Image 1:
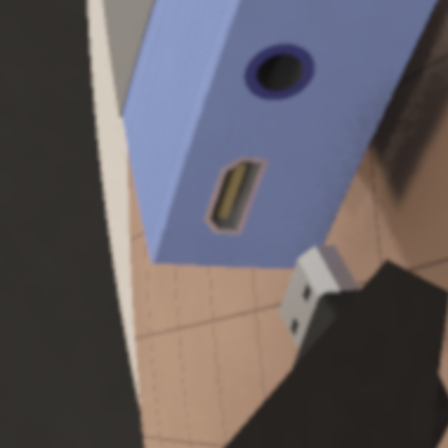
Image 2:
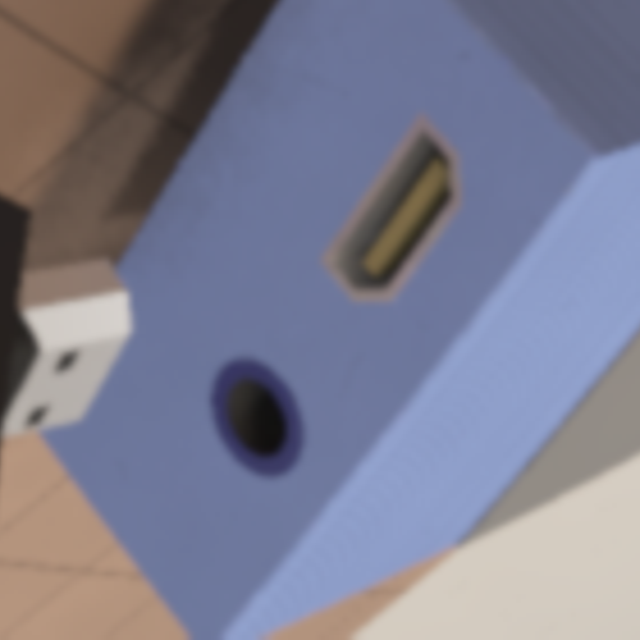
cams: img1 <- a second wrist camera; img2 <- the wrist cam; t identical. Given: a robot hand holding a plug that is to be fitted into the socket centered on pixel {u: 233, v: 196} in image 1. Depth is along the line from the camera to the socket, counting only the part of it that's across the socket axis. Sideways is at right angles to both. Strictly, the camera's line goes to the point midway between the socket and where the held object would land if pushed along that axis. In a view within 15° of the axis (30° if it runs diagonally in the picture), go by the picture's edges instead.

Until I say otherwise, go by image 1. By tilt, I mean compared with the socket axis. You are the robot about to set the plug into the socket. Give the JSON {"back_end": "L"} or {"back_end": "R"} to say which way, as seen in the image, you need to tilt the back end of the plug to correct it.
{"back_end": "L"}
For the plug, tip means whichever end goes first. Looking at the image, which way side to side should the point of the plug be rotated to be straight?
Right
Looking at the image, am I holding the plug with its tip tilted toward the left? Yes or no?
Yes
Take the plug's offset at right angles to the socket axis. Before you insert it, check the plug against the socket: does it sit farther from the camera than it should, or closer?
Closer
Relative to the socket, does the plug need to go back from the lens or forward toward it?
Back from the lens, 7 mm.
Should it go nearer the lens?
No
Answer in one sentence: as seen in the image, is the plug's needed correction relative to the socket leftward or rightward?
Its needed correction is leftward.
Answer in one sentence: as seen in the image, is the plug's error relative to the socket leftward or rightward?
Its error is rightward.
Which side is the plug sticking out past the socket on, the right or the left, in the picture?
right
